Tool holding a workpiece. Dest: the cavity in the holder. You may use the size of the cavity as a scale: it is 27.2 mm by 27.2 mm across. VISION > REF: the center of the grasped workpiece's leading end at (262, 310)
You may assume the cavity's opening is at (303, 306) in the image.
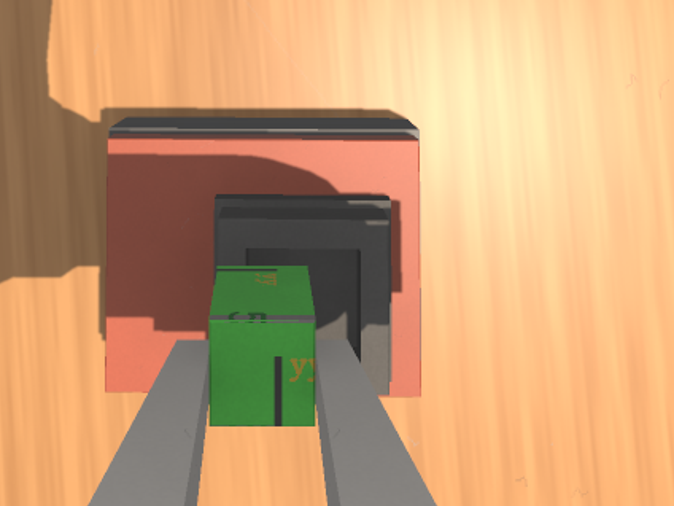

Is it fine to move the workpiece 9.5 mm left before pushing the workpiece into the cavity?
No. That move goes the wrong way. Swing the workpiece's rear end 2° left and 2° closer to the camera, pivoting on its leading end. Shift the workpiece 9.5 mm right. Then guide it straight in.
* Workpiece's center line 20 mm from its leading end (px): (262, 349)
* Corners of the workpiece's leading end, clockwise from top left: (219, 267), (305, 267), (305, 353), (219, 353)
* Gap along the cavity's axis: 6.8 mm
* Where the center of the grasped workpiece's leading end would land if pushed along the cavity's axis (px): (263, 299)
